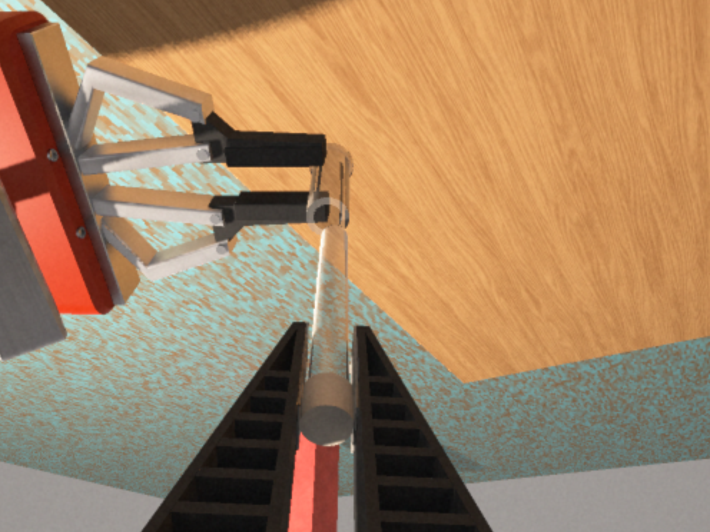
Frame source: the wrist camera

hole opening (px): [327, 217]
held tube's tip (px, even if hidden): [334, 236]
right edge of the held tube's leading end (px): [346, 237]
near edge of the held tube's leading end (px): [335, 225]
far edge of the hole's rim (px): [327, 230]
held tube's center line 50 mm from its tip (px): [331, 302]
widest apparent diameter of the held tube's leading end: 24 px
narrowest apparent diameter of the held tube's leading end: 22 px
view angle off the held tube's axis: 23°
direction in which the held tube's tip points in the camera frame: [0.00, -0.53, 0.85]
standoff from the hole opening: 0.5 mm
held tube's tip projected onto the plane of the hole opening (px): [334, 235]
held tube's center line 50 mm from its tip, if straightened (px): [330, 316]
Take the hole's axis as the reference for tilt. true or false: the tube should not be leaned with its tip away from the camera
true
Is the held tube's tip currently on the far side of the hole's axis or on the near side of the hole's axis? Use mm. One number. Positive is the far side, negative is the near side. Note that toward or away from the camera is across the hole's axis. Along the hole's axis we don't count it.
+7.3
